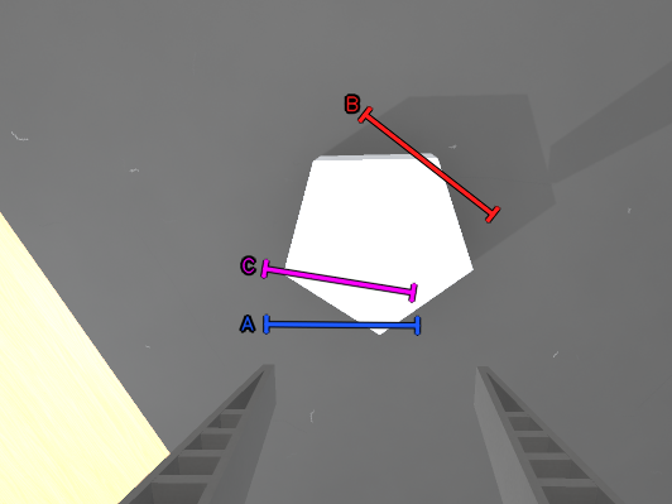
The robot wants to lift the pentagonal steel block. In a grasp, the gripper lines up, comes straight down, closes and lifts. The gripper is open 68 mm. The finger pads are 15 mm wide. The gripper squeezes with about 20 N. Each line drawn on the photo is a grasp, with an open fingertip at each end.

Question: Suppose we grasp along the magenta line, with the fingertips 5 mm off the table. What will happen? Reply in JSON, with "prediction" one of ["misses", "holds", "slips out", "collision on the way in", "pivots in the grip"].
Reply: {"prediction": "collision on the way in"}
